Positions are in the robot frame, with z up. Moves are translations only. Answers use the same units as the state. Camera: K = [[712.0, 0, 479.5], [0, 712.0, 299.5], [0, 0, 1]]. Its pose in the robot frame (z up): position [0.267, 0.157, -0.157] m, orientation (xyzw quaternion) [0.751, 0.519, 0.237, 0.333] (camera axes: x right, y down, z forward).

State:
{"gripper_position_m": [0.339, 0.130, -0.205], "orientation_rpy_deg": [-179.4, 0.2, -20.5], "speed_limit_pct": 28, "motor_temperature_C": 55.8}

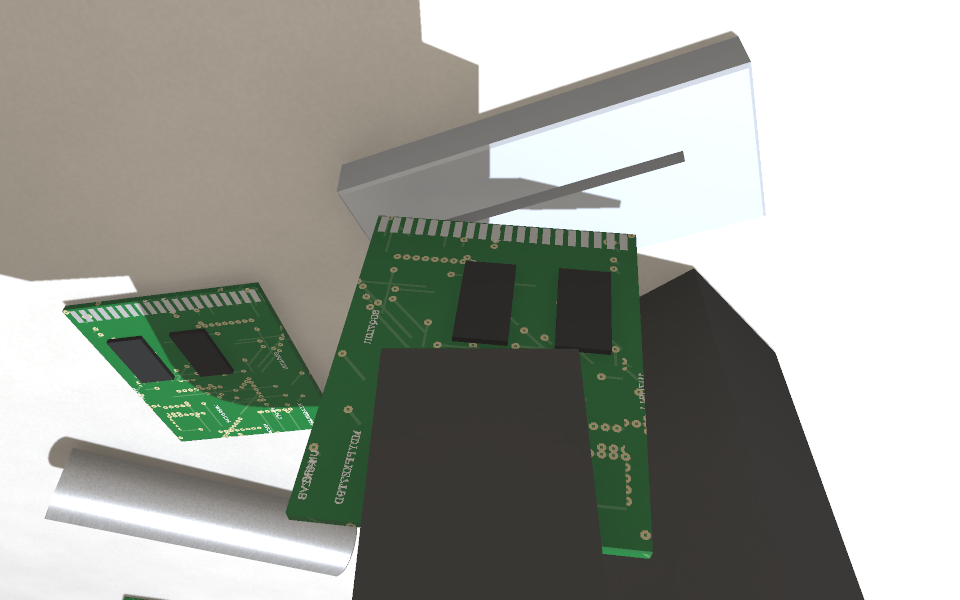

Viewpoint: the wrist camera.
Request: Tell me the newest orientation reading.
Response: [-179.4, 0.2, -20.5]

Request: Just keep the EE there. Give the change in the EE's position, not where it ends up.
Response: [0.000, 0.000, 0.000]

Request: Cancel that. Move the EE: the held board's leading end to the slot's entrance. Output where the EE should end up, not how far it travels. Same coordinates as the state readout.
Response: [0.339, 0.138, -0.210]
